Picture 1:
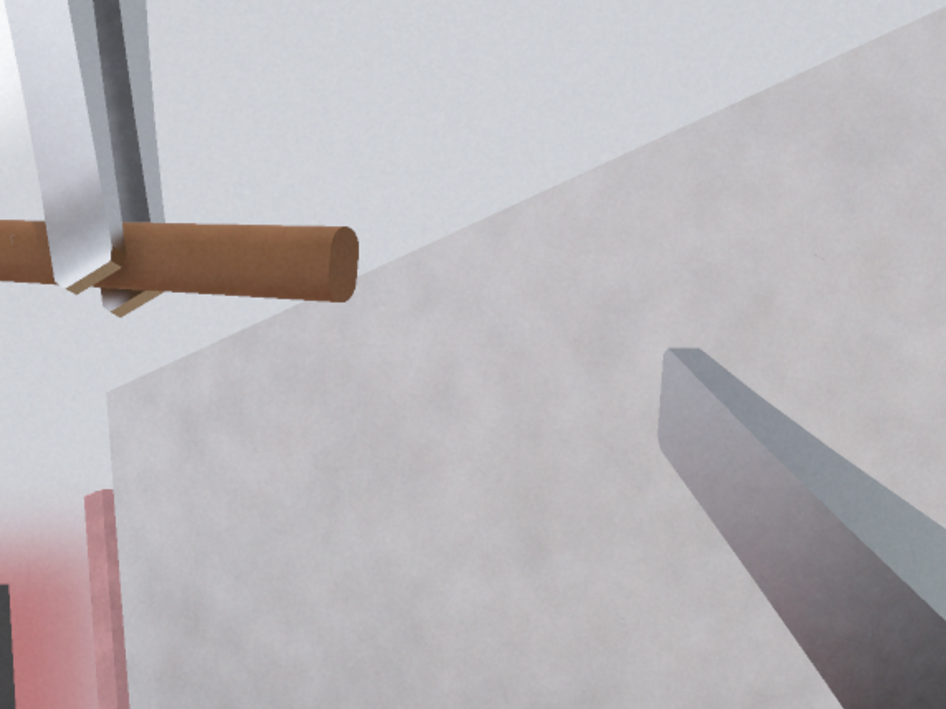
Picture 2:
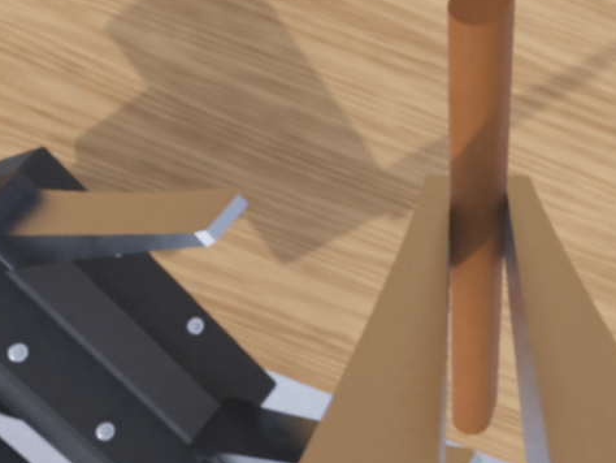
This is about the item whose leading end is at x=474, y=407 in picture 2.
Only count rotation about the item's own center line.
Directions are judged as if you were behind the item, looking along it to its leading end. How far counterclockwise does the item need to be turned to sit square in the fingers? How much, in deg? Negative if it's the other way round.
+16
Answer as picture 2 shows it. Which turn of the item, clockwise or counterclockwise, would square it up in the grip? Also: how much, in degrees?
Counterclockwise, 16°
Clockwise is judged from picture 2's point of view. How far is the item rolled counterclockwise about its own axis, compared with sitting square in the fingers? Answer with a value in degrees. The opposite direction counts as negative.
-16
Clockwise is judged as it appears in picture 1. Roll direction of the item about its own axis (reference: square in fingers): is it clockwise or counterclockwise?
Counterclockwise
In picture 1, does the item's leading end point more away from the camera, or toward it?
Toward
